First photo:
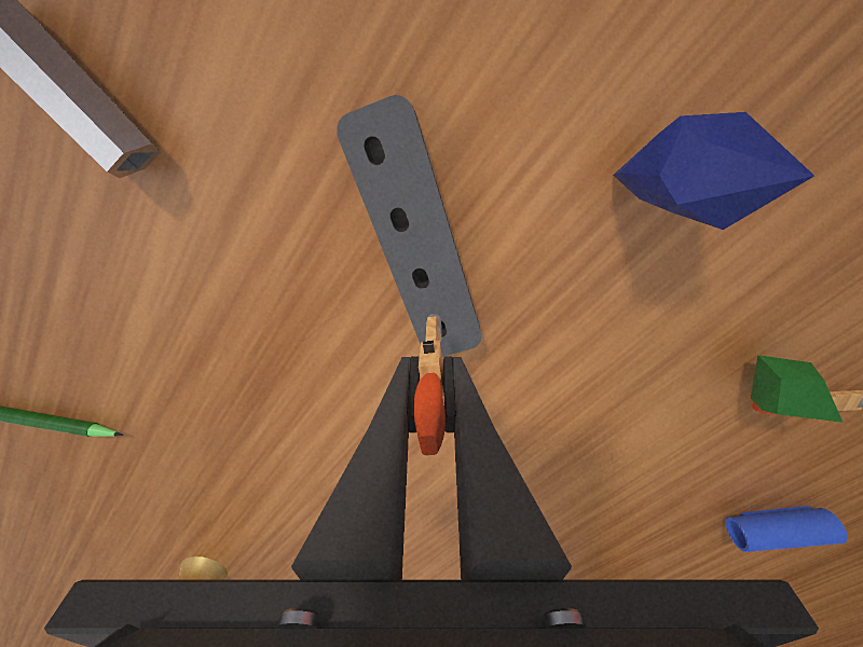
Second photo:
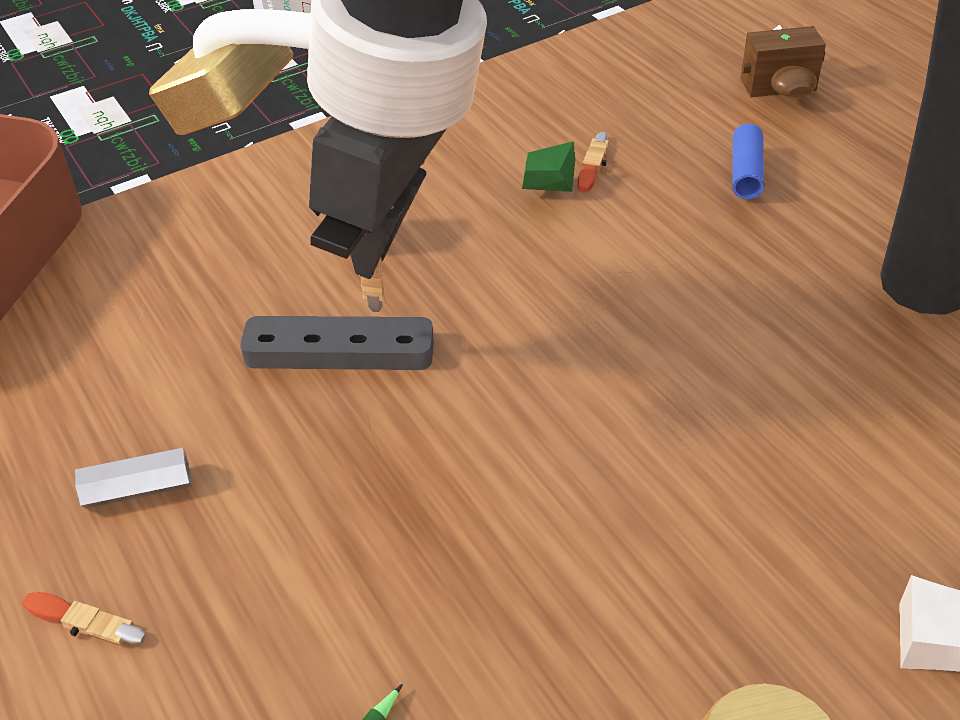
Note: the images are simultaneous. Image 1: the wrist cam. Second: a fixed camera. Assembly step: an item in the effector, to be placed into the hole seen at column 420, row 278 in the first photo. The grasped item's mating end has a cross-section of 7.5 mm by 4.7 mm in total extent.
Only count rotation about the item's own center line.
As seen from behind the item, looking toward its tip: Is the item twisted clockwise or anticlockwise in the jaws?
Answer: anticlockwise
